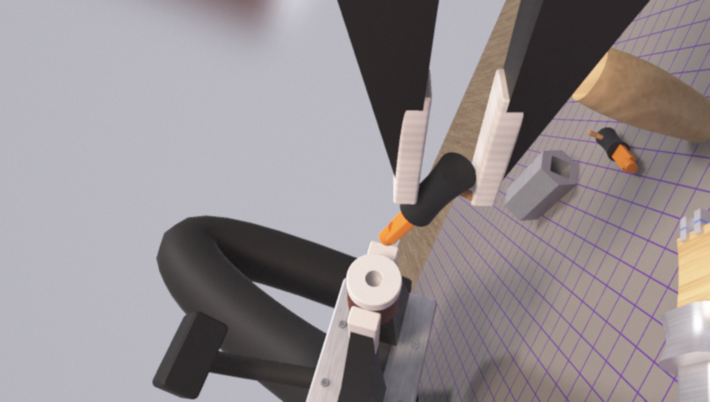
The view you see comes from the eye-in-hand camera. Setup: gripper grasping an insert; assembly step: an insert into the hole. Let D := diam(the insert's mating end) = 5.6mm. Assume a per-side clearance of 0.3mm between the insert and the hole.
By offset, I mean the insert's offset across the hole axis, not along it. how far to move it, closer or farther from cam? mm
closer, 7.1 mm
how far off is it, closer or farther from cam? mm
farther, 7.1 mm
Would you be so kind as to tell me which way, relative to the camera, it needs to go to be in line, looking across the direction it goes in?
Toward the camera
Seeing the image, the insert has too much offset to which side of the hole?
The right
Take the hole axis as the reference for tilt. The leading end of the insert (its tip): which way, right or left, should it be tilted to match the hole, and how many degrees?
Right, 22°
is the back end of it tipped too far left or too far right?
right
